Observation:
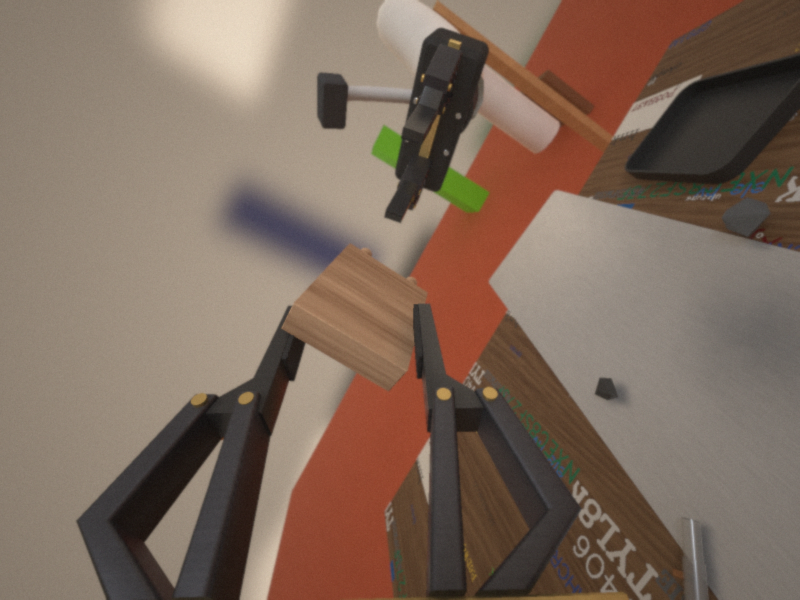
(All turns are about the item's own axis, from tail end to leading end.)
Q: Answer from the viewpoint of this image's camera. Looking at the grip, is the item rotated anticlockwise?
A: No
